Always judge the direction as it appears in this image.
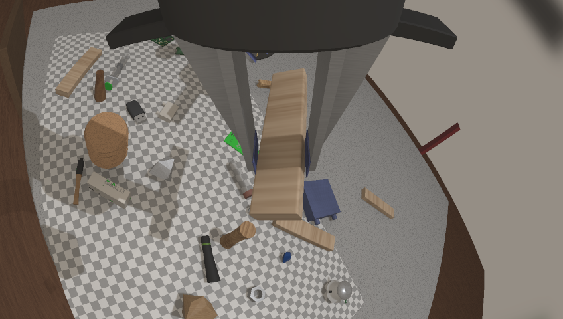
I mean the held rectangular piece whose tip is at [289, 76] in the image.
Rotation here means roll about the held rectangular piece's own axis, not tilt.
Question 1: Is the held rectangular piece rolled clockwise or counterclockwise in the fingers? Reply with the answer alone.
counterclockwise
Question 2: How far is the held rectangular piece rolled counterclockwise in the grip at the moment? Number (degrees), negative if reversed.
17
